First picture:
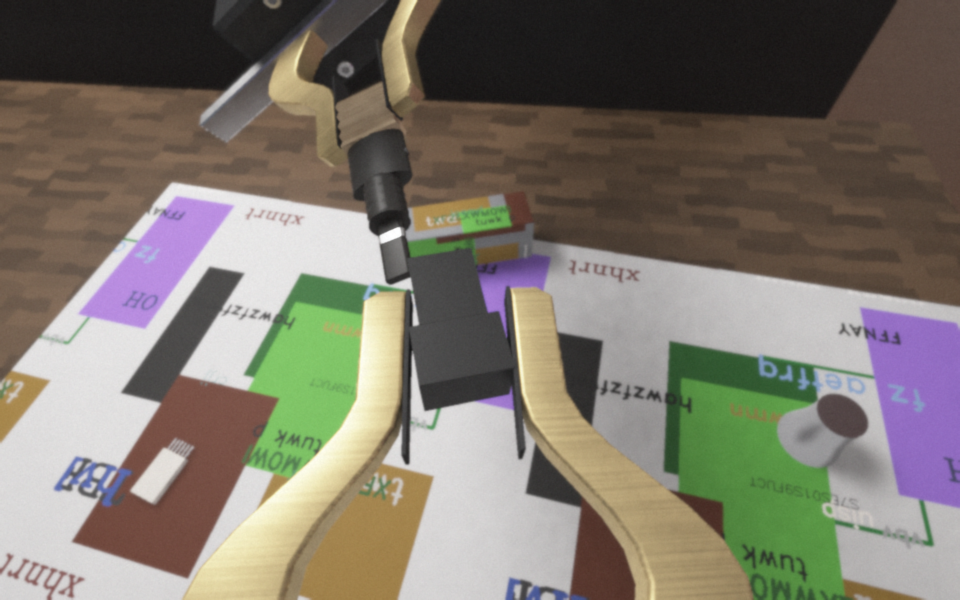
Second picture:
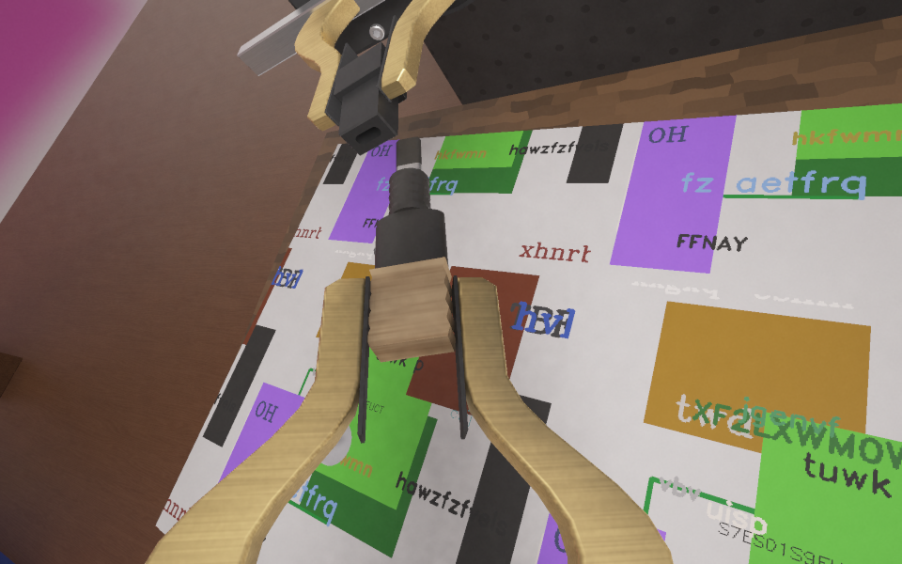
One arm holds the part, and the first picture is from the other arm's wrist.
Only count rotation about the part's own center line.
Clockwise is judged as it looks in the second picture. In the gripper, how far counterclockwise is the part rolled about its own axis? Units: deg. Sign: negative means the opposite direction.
14

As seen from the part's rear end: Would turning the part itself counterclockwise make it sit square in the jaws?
No

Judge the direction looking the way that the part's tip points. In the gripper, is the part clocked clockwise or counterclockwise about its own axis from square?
Counterclockwise

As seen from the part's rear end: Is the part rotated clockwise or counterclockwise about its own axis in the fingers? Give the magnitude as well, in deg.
14 degrees counterclockwise
